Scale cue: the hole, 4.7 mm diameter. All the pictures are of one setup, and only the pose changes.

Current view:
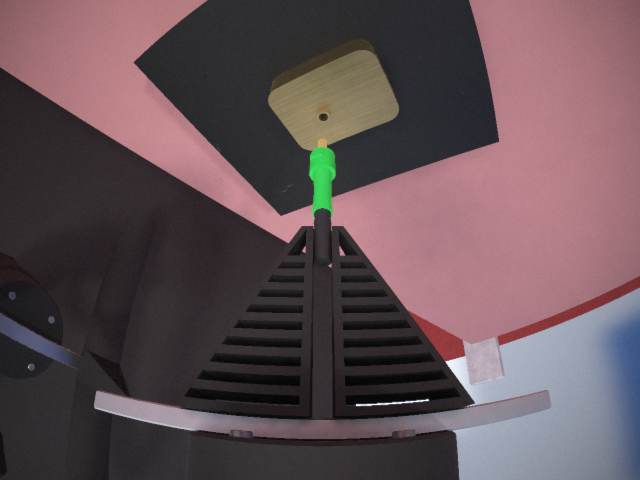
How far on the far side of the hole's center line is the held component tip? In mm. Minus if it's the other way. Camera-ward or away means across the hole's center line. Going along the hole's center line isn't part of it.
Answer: -1.0

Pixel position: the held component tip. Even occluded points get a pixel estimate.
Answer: (322, 142)

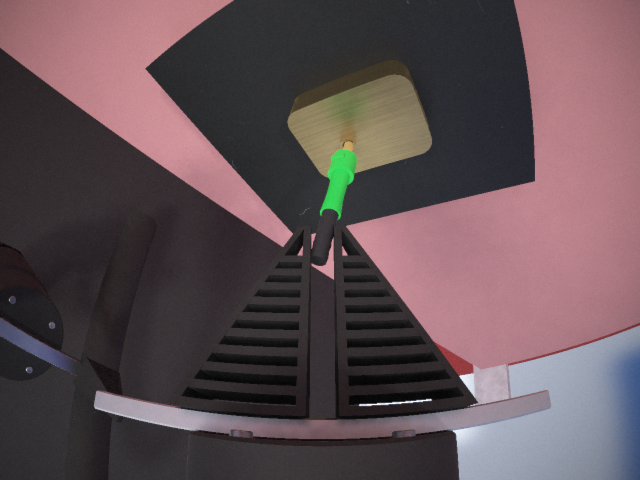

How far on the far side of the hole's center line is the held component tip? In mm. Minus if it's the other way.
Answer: -0.9

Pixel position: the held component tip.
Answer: (348, 144)

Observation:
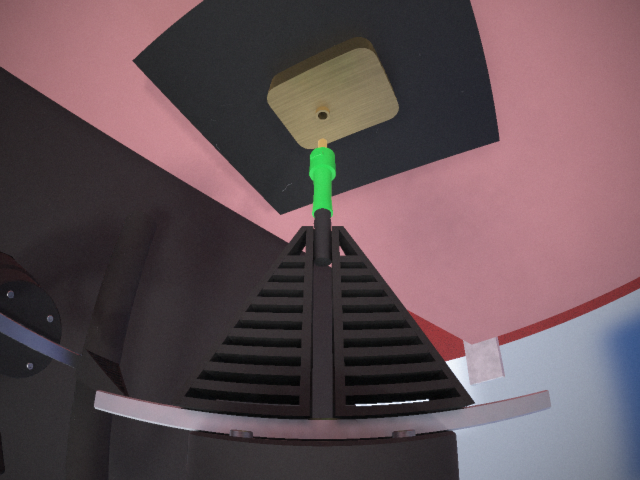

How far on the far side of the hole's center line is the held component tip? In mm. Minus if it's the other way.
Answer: 0.2

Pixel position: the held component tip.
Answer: (322, 142)

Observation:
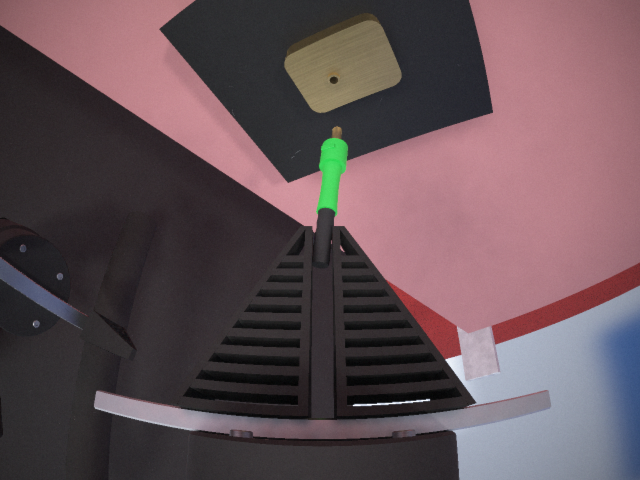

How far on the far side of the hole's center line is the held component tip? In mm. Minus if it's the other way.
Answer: -1.2

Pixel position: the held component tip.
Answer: (337, 129)

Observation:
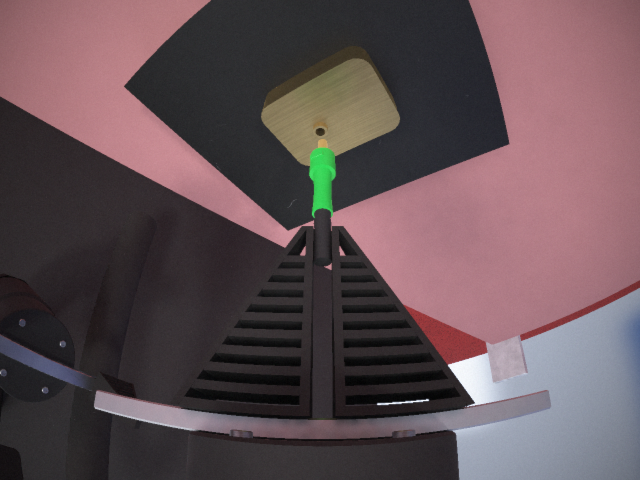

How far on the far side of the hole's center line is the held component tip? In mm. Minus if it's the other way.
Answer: -1.8

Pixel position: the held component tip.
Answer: (322, 142)

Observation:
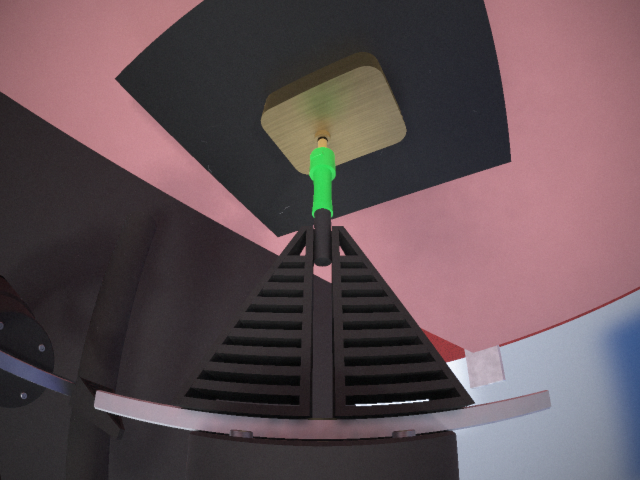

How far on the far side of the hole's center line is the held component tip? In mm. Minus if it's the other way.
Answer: 0.0

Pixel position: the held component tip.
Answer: (322, 142)

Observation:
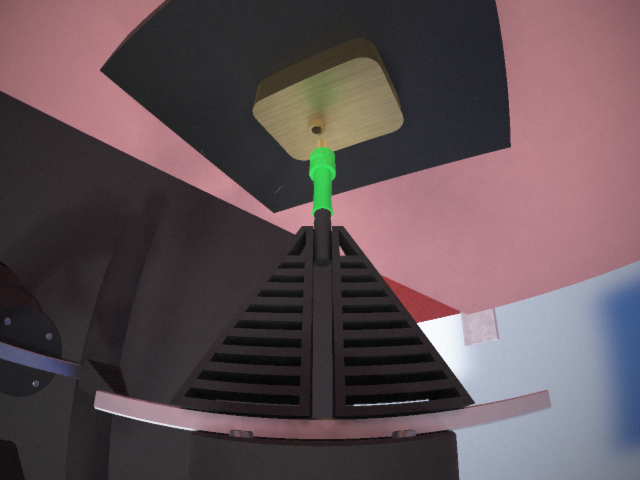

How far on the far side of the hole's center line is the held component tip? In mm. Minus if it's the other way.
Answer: 5.7

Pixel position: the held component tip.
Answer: (322, 142)

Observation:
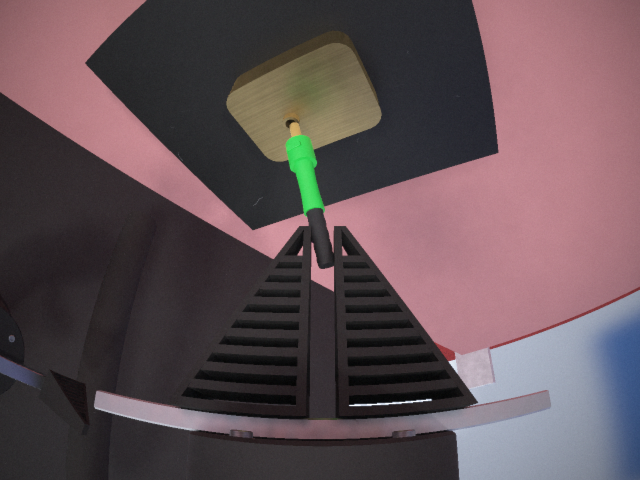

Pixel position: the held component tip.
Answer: (294, 125)
